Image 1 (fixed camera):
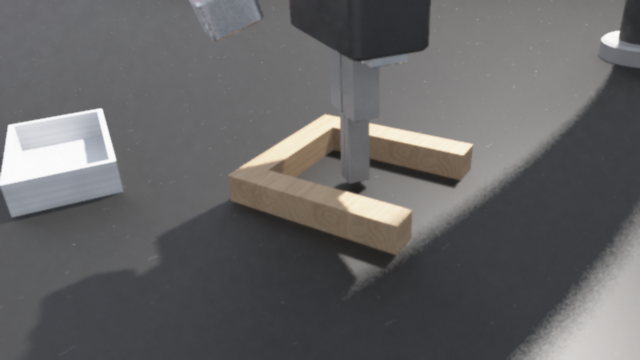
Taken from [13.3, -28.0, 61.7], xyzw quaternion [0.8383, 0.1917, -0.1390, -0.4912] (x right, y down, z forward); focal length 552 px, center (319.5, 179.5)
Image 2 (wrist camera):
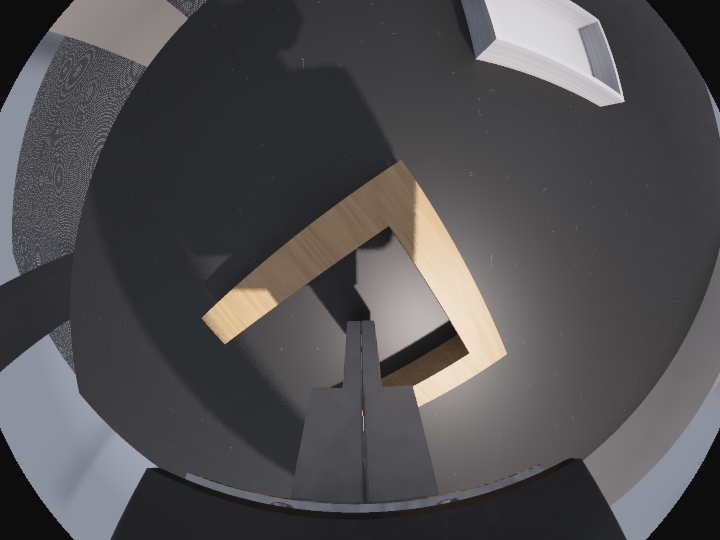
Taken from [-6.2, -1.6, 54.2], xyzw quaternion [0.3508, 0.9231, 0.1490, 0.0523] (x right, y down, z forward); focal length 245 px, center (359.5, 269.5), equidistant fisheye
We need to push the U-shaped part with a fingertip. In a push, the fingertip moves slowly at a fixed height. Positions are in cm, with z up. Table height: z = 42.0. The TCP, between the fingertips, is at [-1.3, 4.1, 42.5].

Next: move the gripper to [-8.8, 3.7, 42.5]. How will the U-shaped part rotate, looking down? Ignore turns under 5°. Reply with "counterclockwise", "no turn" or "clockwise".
no turn

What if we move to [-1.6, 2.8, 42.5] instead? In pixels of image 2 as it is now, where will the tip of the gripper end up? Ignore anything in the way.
[349, 313]

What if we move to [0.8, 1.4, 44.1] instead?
[293, 338]

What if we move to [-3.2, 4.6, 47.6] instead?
[409, 384]

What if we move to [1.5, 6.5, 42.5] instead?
[352, 379]
